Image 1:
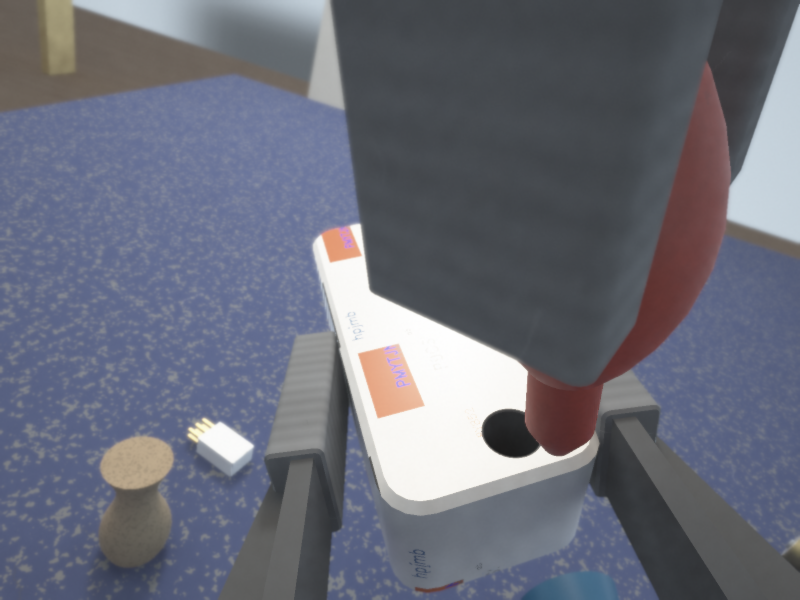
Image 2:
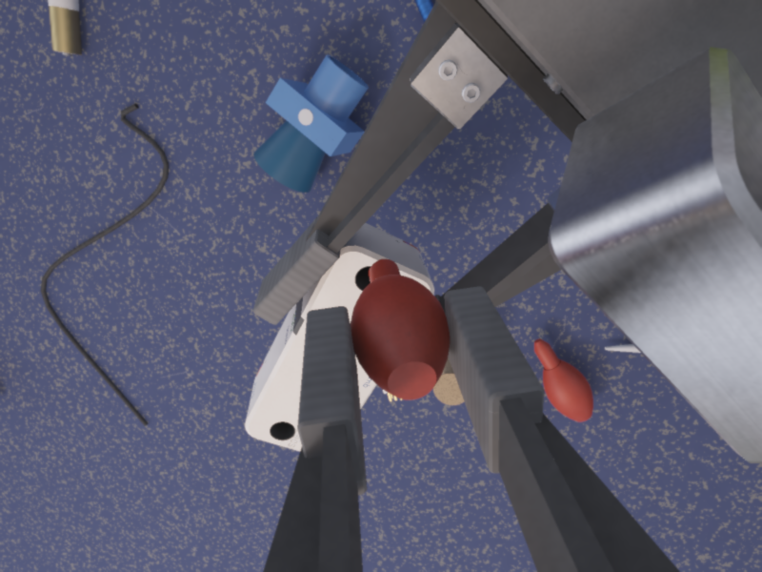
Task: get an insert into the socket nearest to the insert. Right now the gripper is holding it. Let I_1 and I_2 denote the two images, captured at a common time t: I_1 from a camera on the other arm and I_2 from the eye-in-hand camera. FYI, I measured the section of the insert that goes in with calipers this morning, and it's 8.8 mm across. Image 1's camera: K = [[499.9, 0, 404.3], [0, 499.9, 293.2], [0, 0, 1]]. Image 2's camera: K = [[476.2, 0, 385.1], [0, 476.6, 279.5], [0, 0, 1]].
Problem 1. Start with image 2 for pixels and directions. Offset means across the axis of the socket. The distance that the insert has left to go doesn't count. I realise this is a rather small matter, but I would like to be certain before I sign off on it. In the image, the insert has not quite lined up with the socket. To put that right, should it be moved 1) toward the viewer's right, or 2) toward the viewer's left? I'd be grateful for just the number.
2

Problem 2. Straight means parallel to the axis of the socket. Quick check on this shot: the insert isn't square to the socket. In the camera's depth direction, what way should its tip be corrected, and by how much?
Away from the camera, 2°

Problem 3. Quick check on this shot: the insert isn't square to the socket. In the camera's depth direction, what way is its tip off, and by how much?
Toward the camera, 2°

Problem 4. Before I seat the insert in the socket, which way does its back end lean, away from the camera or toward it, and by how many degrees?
Away from the camera, by 2 degrees.

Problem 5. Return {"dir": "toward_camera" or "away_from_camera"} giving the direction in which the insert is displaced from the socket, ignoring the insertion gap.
{"dir": "toward_camera"}

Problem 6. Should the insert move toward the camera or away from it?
away
